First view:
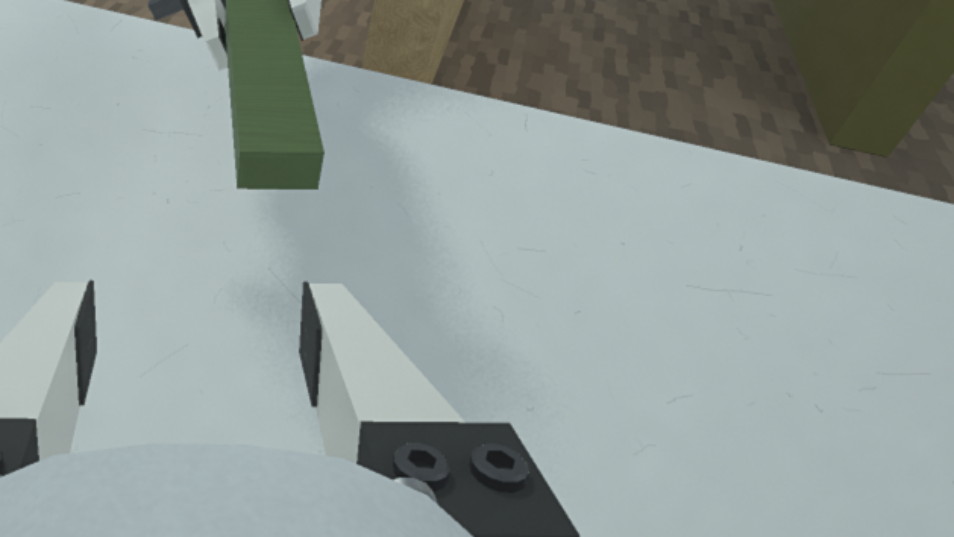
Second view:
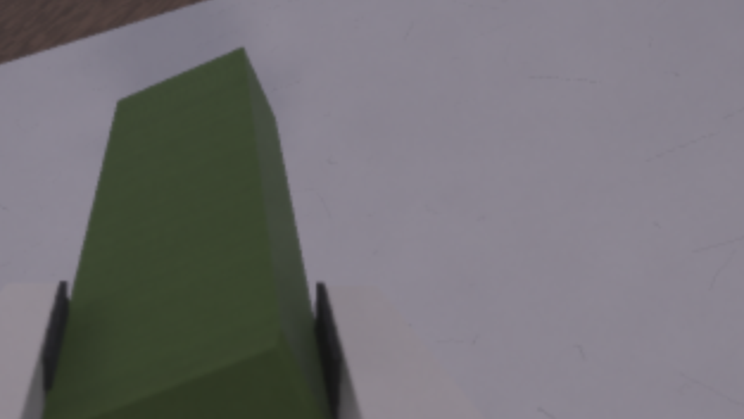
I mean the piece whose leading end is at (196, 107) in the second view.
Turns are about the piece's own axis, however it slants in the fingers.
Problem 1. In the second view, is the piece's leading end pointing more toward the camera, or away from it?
away
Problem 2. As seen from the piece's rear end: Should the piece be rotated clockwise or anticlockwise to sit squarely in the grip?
clockwise
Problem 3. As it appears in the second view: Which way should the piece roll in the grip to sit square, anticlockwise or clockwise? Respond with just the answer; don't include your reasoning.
clockwise
